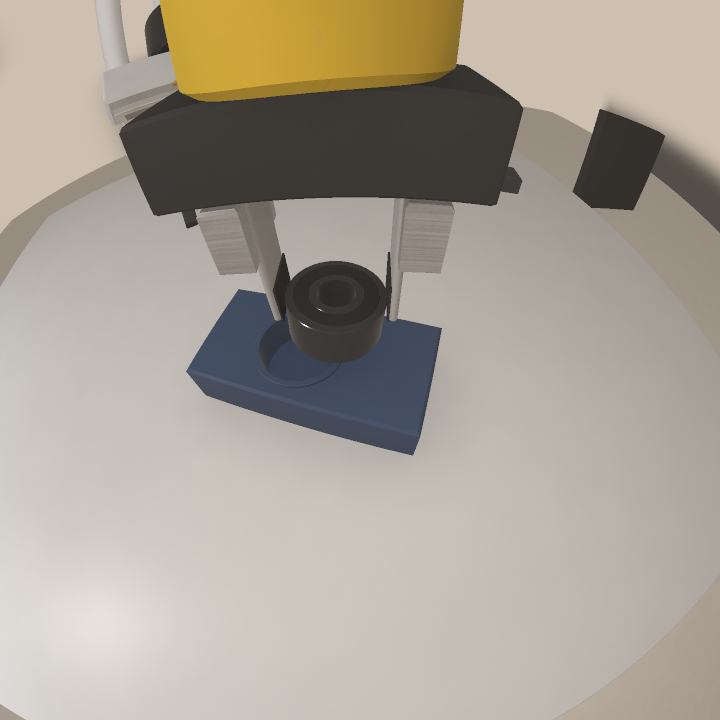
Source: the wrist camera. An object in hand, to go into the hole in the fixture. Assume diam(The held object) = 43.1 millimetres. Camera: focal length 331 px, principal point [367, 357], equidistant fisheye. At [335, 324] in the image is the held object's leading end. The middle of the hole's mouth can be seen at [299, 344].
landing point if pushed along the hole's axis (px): [338, 344]
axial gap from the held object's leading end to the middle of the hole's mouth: 0.015 m
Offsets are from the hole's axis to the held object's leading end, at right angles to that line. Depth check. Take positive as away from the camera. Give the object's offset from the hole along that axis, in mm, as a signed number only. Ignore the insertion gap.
-5
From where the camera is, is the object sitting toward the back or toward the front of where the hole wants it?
front
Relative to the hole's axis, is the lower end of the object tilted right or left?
left
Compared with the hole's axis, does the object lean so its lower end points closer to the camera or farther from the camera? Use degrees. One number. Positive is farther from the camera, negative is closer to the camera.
+2
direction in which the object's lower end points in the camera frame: [-0.09, 0.56, 0.83]
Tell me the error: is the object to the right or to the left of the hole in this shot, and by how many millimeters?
To the right, 19 millimeters
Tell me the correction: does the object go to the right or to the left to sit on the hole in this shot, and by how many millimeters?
To the left, 19 millimeters
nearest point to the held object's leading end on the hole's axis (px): [293, 324]
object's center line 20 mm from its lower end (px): [336, 294]
